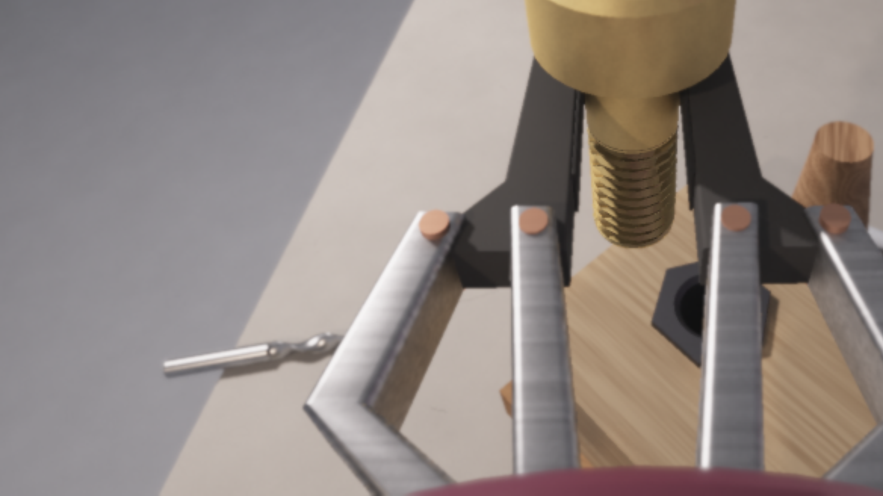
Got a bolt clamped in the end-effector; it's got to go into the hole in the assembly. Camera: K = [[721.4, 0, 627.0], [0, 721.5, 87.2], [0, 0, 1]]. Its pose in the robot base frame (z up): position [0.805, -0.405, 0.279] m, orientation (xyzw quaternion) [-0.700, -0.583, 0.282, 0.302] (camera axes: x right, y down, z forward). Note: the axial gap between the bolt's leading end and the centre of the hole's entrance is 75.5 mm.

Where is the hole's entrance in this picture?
(711, 305)

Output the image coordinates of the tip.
(634, 217)

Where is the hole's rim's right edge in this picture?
(744, 306)

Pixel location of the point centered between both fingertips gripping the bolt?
(631, 69)

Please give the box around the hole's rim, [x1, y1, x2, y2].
[680, 278, 744, 334]

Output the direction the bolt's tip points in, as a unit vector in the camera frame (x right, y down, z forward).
[0.02, 0.73, 0.68]

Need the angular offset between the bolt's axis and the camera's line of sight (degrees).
37

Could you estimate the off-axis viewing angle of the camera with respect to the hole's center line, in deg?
32

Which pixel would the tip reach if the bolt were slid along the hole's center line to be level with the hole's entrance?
(642, 370)

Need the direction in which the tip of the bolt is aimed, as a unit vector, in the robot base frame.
[-0.03, -0.02, -1.00]

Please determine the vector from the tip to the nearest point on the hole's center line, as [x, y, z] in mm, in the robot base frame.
[-18.3, 26.7, 0.0]

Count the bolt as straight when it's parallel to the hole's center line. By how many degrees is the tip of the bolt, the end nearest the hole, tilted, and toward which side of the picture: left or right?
2° to the left

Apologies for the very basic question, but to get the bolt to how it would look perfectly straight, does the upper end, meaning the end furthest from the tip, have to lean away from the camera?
Yes

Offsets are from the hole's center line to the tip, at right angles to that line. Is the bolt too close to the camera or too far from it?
Too close

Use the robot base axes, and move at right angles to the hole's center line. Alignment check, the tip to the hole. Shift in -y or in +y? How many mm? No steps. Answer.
27 mm +y
